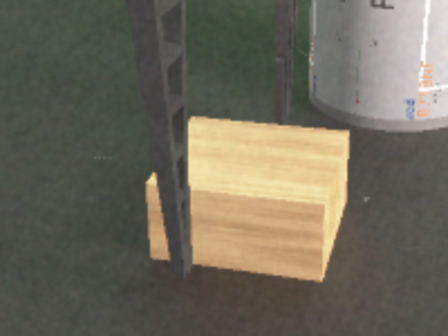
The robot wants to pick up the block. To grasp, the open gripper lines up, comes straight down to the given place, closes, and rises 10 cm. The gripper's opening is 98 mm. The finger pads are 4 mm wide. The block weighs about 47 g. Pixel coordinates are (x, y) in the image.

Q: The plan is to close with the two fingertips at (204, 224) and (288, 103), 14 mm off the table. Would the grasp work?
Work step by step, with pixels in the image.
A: Way in: a finger hits the block at (205, 190).
Answer: No.
